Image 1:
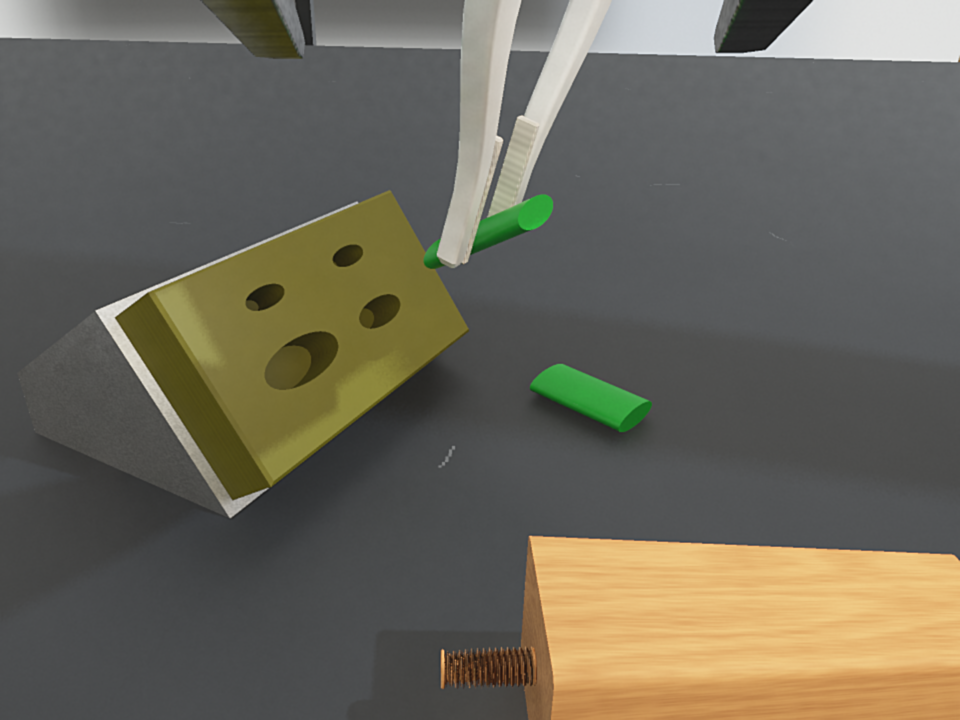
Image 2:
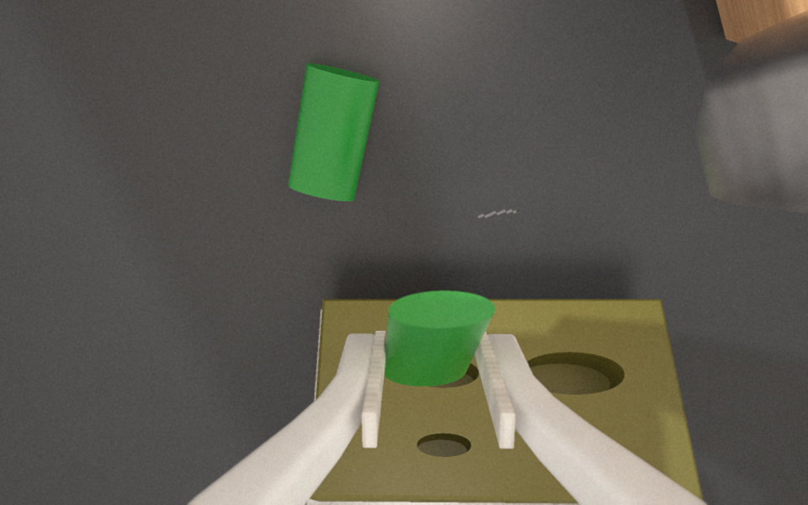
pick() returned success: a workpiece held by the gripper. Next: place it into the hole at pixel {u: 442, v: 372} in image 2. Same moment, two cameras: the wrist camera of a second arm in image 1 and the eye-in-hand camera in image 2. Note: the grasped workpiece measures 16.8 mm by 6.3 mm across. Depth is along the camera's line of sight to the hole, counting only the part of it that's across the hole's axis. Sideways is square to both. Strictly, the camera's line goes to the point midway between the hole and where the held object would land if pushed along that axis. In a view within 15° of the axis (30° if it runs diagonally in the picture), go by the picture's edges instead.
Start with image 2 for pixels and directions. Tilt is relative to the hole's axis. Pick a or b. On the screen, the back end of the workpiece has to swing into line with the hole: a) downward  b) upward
a
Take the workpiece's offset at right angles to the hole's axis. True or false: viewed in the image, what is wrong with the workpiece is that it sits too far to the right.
False
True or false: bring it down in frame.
False
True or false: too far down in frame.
True
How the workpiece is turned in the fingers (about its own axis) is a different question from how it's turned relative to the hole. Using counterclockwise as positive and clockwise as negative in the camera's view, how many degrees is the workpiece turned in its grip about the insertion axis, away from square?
+4°
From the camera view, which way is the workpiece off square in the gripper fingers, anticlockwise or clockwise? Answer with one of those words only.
anticlockwise
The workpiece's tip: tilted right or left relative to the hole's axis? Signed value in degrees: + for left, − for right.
+4
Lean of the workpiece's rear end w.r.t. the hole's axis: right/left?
Right
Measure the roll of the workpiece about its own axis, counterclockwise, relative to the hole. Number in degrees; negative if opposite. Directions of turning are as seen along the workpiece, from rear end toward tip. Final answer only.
+3
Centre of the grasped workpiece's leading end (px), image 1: (442, 251)
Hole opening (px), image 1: (380, 311)
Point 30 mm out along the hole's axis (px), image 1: (460, 269)
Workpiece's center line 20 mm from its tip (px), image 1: (502, 226)
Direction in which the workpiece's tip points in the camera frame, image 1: [-0.73, 0.21, 0.64]
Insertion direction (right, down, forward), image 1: [-0.73, 0.30, 0.61]
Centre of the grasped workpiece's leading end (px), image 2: (425, 371)
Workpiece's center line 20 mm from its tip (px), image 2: (435, 333)
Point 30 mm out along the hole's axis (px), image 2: (449, 335)
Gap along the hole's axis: 24.2 mm
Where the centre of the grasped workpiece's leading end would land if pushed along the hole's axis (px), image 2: (422, 395)
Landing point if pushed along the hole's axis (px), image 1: (379, 286)
